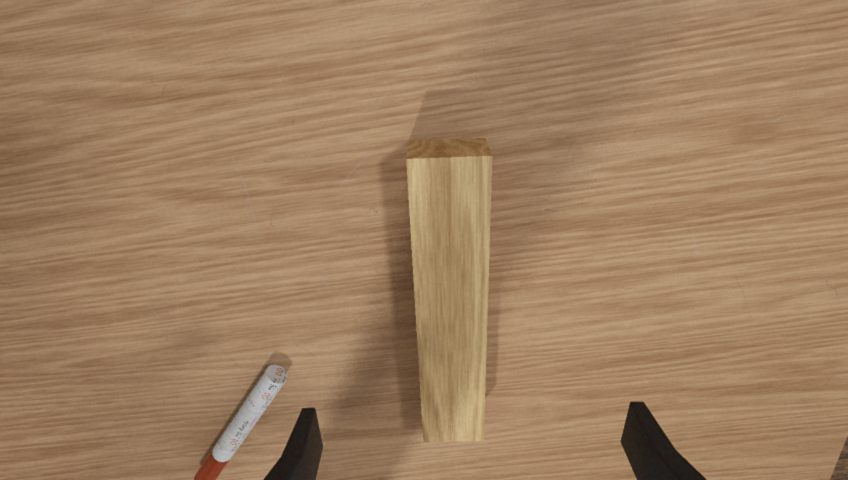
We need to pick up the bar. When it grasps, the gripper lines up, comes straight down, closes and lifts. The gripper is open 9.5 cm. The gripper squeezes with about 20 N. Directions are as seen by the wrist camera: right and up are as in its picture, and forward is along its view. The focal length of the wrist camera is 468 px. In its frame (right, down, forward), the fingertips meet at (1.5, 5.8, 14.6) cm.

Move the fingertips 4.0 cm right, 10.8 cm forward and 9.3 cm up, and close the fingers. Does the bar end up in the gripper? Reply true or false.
false
